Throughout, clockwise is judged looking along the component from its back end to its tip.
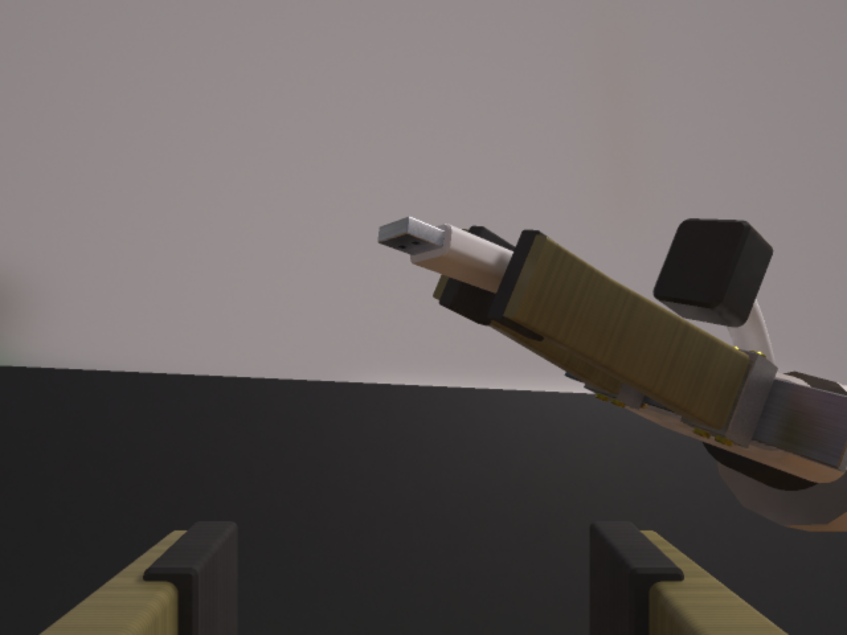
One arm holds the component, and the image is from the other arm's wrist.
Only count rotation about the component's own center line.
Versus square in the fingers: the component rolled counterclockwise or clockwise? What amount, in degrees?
16 deg clockwise
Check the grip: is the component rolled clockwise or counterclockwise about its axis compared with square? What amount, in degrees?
16 deg clockwise
